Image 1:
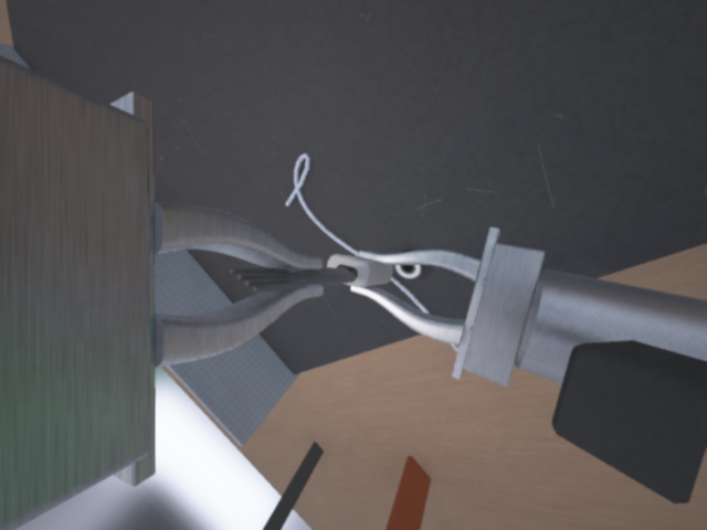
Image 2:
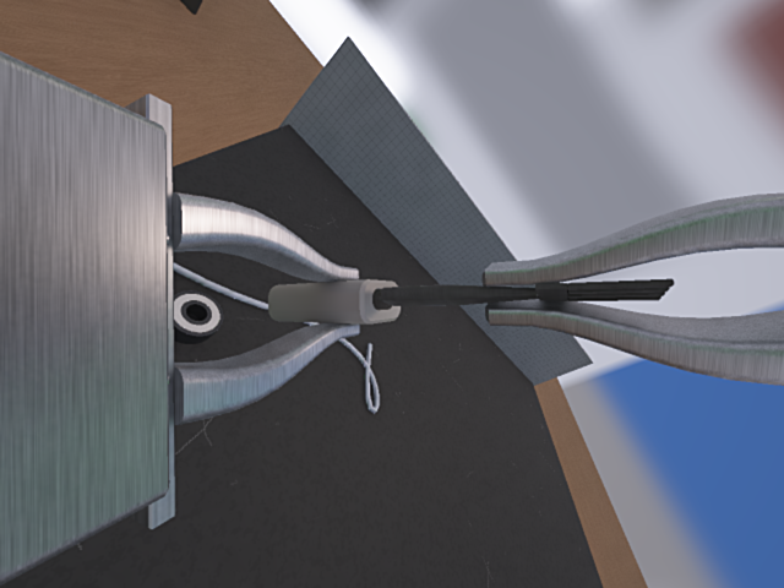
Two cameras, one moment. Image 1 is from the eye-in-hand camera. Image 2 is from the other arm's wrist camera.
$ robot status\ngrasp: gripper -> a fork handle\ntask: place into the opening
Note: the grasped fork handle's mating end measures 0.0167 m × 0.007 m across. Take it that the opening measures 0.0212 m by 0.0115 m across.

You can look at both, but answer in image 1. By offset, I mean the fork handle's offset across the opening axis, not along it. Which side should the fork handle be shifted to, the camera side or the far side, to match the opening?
The far side, 3.7 mm.

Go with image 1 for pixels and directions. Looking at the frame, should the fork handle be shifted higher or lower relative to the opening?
Higher

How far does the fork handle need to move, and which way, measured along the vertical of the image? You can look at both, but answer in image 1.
2.1 mm toward the top

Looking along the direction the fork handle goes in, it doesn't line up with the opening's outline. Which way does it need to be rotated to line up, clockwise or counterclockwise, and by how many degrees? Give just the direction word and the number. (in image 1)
counterclockwise 16

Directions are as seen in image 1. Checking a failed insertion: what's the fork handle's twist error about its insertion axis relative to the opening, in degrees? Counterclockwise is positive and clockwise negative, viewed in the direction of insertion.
-16°

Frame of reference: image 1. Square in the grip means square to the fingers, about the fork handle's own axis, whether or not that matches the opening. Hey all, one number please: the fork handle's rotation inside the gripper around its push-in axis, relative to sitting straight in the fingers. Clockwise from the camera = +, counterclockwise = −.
31°

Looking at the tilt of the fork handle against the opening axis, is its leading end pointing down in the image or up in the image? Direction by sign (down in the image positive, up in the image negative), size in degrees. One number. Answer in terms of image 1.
0

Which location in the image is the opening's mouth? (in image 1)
[346, 272]

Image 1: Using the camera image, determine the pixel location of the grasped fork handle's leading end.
[349, 274]

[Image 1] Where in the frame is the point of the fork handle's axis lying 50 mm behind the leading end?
[316, 276]

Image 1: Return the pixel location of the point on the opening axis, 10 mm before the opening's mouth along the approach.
[340, 272]

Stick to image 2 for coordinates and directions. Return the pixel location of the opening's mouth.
[383, 299]

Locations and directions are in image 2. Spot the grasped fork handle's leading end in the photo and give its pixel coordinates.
[383, 297]

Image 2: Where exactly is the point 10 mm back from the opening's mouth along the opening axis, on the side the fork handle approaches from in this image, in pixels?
[399, 298]

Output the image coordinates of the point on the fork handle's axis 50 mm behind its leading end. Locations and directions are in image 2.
[481, 294]

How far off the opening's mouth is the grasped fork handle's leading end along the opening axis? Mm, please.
2.4 mm

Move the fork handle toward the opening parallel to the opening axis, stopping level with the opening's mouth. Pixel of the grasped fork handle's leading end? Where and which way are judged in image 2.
[379, 297]

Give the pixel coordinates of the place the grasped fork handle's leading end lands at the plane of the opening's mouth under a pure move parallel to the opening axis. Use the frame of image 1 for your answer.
[350, 274]

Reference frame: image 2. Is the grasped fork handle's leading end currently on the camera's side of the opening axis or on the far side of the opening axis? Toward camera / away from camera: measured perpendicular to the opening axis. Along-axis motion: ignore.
Camera's side
